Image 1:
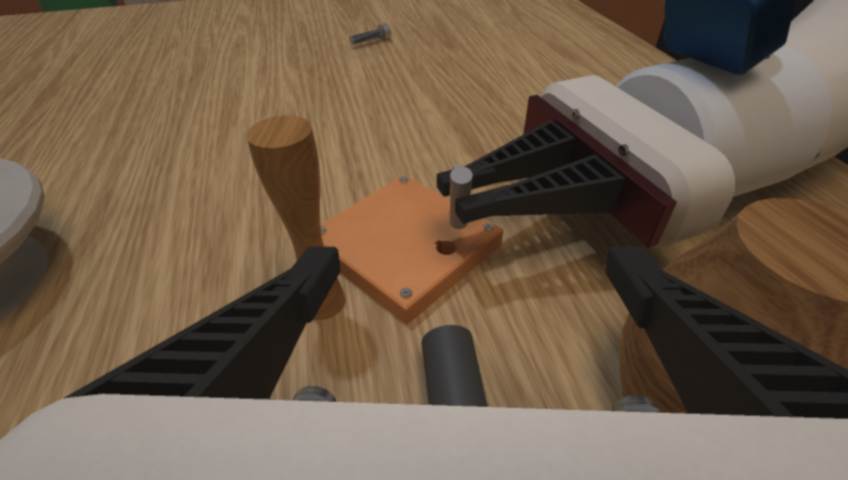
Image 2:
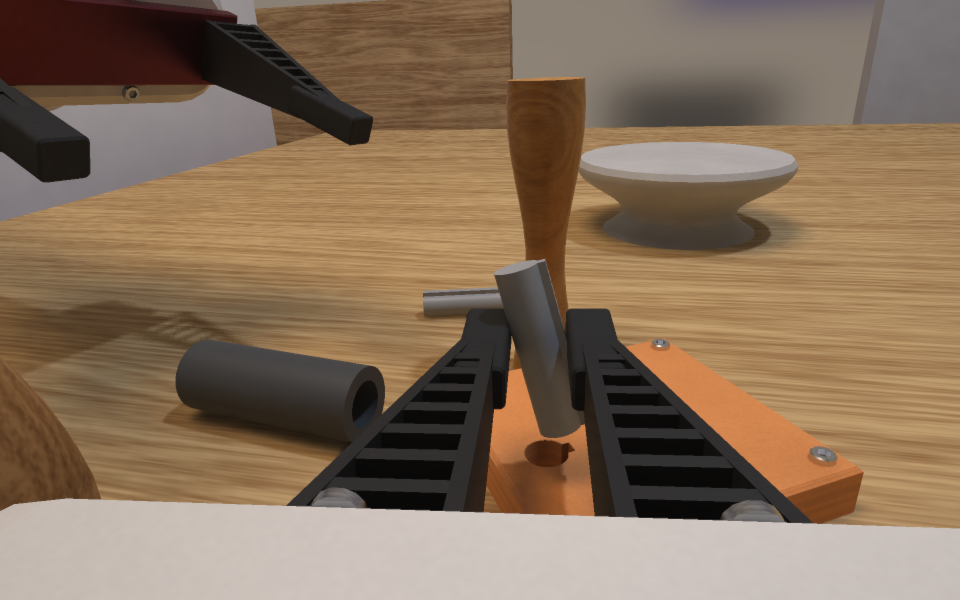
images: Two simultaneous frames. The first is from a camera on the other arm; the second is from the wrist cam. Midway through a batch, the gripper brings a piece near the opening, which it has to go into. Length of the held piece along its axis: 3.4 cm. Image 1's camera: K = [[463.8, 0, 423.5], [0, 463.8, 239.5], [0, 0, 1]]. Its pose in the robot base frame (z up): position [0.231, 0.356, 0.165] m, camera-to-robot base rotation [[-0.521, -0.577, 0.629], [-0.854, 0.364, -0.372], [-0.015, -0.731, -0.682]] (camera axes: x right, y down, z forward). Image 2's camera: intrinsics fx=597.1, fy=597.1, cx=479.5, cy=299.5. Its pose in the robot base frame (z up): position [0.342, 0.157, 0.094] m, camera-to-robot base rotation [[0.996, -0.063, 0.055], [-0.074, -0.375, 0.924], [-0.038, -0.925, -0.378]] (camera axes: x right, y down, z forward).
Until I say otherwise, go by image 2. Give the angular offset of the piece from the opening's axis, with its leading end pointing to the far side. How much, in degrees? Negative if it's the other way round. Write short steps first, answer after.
If it were straight, the piece would be seen about 56° from end-on
It's seen about 64° from end-on
Its upper end leans 64 - 56 = 8° to the far side, so its leading end points to the near side
Answer: -8
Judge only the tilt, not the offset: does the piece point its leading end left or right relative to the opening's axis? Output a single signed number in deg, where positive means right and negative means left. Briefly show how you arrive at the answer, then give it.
Leading end at [560, 426]
30 mm back along its center line: [521, 288]
If it were straight, that would be at [562, 289]
The difference has a component of 41.4 px left
At about 5.33 px/mm, that's 41.4 / 5.33 = 7.8 mm
Its upper end leans asin(7.8 / 30) = 15° that way, so its leading end points right
Answer: +15
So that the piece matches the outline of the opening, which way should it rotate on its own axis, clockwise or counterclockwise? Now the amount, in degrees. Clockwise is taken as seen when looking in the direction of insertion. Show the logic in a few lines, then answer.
Across its leading end, its midline runs from [536, 431] to [585, 421]
Matched to the opening, that would run from [538, 436] to [582, 417]
So it's rolled about 25° clockwise
Answer: counterclockwise, 25°
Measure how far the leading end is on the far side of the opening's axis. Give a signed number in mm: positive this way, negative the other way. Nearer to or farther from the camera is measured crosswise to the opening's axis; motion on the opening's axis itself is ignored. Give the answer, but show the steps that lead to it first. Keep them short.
Image 2: leading end at [560, 426], opening at [546, 452]
Image 1: leading end at [458, 221], opening at [446, 247]
Let g be the gap along the axis, d the offset away from image 2's camera, and s the offset to the right in image 2
s ≈ 2.9 mm
In image 2 it looks 5.2 mm out along the axis: 0.8 g + 0.6 d - 0.01 s = 5.2
In image 1 it looks 5.5 mm across the axis (right is positive): -0.92 d - 0.4 s = 5.5
Solving: g = 12.0 mm, d = -7.2 mm
Answer: -7.2
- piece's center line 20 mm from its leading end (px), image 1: [460, 196]
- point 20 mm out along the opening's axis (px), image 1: [447, 215]
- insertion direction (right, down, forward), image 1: [0.01, 0.73, 0.68]
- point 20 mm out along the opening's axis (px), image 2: [546, 373]
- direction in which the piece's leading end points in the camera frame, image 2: [0.28, 0.93, 0.22]
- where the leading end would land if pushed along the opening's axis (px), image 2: [559, 474]
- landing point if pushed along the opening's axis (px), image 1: [457, 239]
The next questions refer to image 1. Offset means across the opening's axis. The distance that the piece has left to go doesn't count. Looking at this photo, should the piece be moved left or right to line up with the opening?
It should be moved left.
